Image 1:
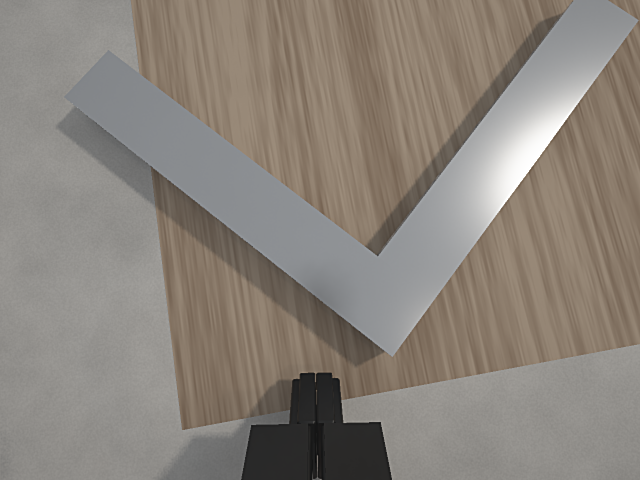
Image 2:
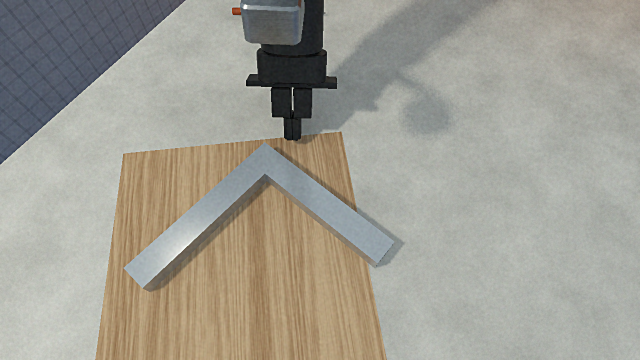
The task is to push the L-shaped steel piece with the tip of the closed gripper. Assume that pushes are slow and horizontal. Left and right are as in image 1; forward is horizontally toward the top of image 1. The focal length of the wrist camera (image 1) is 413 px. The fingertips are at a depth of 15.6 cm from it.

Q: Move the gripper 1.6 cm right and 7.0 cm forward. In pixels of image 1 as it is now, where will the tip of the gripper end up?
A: [356, 217]

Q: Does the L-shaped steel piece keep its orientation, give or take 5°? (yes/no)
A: yes
